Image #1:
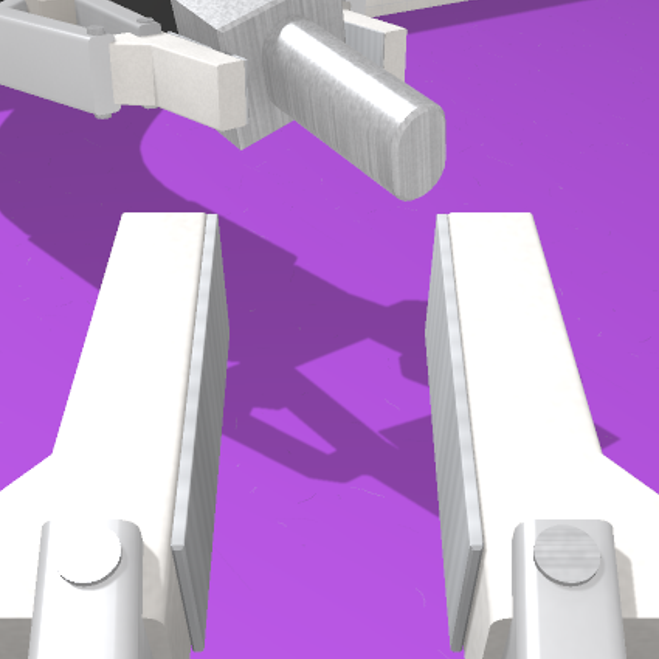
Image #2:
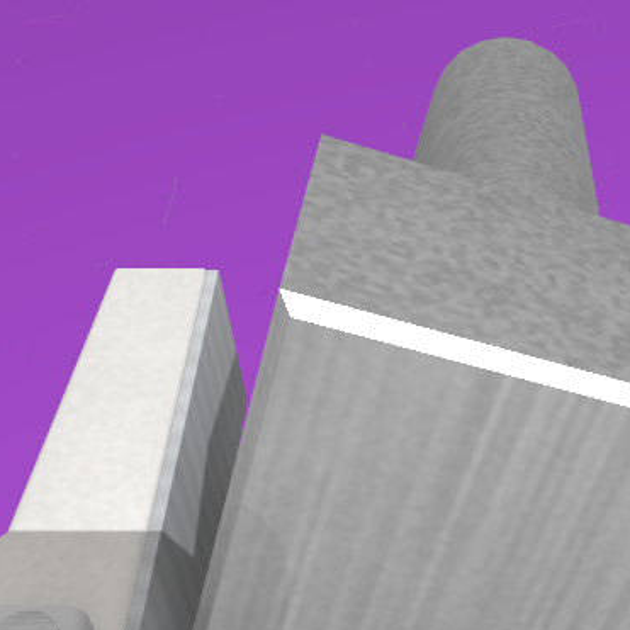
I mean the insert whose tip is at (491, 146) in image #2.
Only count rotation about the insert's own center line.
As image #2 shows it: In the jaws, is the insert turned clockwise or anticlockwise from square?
clockwise
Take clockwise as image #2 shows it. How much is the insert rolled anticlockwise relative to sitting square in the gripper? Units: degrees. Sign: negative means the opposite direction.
-18
